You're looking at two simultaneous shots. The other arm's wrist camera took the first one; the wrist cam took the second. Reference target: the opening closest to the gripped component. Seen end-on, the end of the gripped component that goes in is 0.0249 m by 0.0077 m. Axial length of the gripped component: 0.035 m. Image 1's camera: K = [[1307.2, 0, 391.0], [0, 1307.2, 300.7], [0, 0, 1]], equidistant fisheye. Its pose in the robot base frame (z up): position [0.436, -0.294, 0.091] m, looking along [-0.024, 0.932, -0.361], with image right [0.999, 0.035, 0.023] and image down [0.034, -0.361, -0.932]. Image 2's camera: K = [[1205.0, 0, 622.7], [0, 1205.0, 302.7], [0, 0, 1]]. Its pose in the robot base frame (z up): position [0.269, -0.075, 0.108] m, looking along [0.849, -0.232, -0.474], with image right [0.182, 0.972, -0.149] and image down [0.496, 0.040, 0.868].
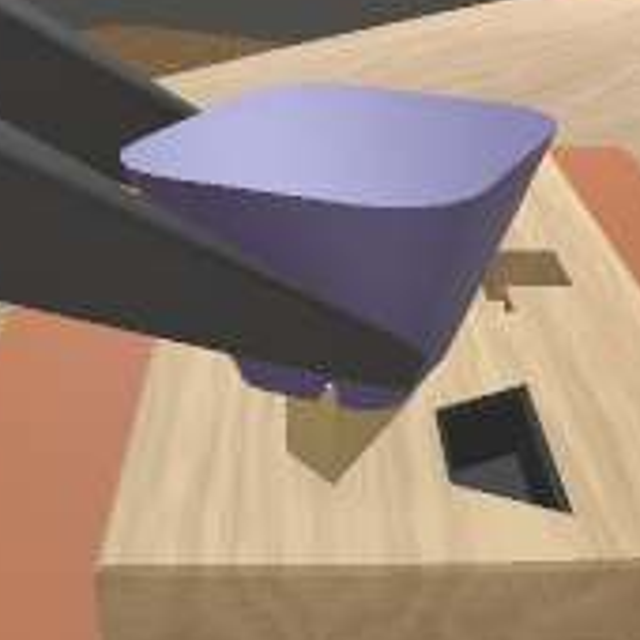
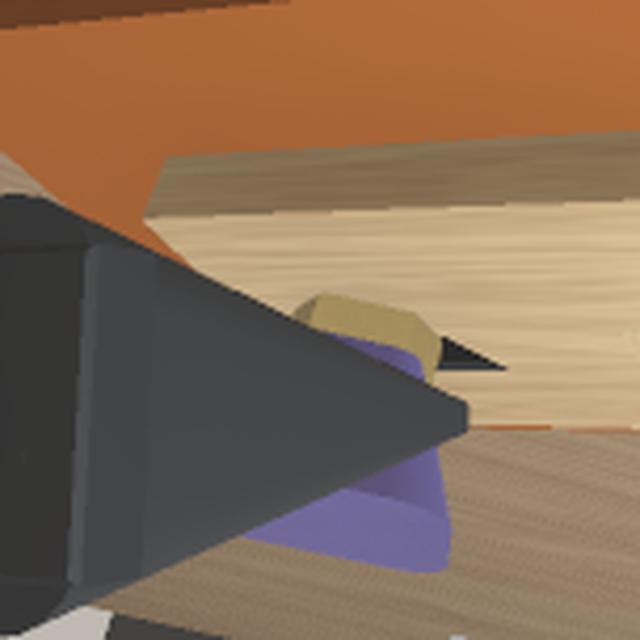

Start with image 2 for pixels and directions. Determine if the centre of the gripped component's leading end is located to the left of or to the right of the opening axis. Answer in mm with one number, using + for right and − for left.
-8.5
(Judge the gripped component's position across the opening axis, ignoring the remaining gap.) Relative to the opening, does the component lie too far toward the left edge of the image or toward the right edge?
It lies too far toward the left edge.
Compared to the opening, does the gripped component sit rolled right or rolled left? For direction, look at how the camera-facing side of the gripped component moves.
right
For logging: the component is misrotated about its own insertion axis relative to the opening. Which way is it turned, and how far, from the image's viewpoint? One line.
clockwise 26 degrees
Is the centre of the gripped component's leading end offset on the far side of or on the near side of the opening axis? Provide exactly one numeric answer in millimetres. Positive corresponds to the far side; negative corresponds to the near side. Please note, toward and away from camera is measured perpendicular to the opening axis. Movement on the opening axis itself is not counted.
-14.9
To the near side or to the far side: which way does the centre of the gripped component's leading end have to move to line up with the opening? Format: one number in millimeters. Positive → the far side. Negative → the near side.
14.9
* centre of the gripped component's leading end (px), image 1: (347, 432)
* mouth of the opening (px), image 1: (495, 444)
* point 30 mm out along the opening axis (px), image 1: (509, 195)
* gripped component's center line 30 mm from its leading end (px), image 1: (350, 181)
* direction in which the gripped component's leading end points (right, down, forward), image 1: [-0.02, 0.93, 0.38]
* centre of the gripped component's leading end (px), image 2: (369, 312)
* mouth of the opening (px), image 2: (411, 353)
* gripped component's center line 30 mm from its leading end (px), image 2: (316, 486)
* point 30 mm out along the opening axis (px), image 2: (369, 517)
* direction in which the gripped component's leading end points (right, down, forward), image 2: [0.17, -0.87, 0.47]
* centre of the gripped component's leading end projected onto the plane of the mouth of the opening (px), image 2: (371, 305)
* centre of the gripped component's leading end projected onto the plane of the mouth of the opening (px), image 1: (346, 442)
